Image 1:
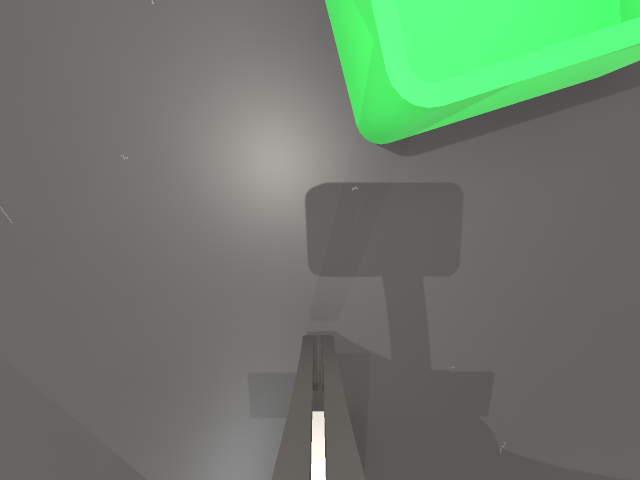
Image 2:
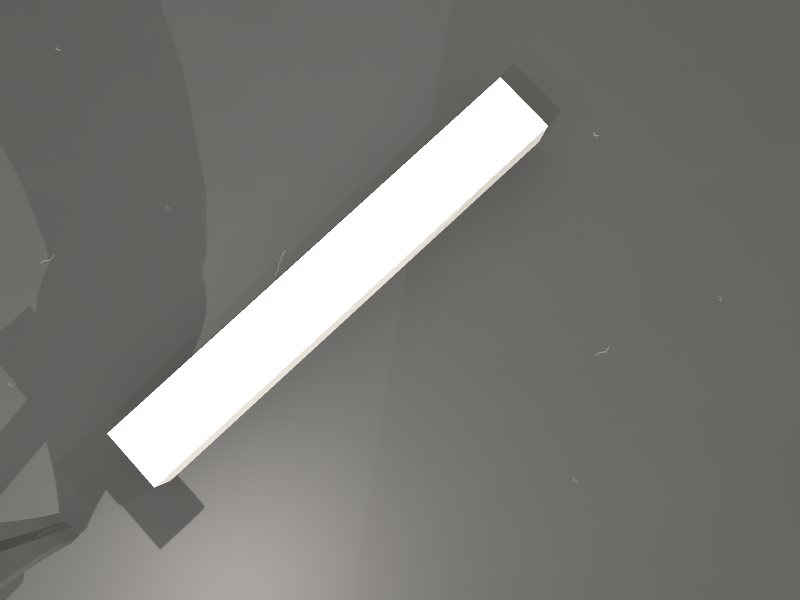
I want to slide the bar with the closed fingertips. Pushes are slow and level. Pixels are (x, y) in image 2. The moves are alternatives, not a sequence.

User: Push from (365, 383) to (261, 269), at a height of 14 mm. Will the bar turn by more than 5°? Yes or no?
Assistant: Yes

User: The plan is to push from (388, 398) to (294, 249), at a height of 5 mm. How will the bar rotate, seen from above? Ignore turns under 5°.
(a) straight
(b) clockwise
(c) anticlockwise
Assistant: b

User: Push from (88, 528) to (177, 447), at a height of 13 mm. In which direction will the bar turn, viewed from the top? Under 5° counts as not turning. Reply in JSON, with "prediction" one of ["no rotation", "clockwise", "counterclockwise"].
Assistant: {"prediction": "no rotation"}

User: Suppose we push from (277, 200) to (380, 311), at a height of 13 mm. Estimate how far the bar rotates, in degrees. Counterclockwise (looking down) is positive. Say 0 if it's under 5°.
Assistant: -20

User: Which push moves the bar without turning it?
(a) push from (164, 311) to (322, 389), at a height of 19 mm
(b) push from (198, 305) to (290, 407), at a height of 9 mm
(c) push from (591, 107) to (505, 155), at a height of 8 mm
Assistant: (c)

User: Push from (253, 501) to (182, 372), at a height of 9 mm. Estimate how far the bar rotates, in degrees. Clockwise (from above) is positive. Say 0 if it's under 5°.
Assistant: 15

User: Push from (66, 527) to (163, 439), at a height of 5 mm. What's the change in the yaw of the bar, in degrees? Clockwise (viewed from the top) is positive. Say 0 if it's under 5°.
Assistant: 0

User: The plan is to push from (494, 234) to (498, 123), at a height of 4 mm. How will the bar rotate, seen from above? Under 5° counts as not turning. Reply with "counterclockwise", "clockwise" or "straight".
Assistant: counterclockwise

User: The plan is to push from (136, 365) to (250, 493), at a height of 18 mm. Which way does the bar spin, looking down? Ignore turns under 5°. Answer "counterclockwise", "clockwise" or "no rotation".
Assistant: counterclockwise

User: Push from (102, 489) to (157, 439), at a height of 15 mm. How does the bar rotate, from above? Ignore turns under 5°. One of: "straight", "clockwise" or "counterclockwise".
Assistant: straight

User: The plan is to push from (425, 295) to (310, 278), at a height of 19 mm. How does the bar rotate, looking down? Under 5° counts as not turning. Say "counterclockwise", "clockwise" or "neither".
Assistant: neither

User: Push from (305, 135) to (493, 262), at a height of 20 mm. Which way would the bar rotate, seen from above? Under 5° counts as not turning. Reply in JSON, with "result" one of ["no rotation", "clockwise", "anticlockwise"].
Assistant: {"result": "clockwise"}

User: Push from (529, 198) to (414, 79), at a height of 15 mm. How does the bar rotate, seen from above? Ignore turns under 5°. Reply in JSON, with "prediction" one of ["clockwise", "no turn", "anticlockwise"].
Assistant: {"prediction": "anticlockwise"}
